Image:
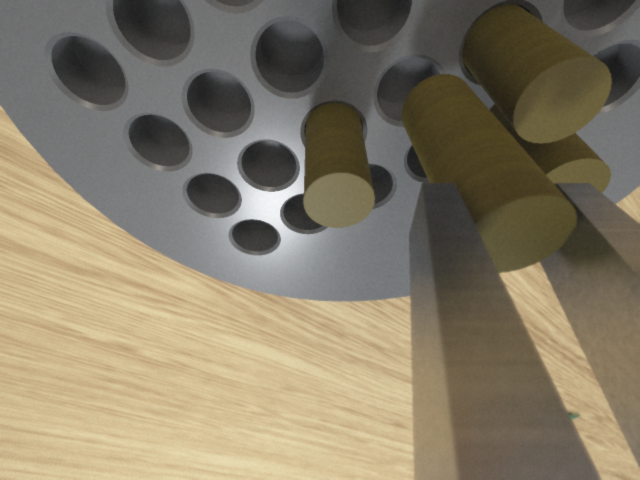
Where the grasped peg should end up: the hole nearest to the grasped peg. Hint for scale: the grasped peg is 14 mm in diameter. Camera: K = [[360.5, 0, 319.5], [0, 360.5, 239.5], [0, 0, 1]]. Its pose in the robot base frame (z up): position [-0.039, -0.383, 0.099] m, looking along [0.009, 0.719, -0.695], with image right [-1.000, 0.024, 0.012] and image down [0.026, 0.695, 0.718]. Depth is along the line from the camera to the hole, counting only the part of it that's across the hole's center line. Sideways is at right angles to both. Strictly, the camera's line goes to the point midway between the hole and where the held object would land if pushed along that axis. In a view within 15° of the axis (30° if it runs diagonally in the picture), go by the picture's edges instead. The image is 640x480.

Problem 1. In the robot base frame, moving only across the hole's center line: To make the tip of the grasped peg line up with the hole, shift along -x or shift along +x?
+x
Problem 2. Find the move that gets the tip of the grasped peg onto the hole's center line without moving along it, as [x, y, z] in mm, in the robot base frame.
[3.0, 1.6, 0.0]
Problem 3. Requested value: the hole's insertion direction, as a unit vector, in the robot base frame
[0.00, 0.00, -1.00]
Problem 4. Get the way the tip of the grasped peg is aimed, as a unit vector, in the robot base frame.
[0.05, 0.02, -1.00]
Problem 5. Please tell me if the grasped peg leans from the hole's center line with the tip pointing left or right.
left
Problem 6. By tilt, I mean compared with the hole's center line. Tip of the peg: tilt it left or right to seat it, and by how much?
Right by 3°
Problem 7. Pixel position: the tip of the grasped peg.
(436,109)
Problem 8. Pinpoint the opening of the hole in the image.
(409,93)
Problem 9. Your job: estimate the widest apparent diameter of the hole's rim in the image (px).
70 px
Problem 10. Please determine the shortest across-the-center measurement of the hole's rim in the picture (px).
58 px
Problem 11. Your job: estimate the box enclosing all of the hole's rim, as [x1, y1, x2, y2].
[377, 59, 442, 122]
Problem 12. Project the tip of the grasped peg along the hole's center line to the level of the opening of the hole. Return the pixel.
(424,86)
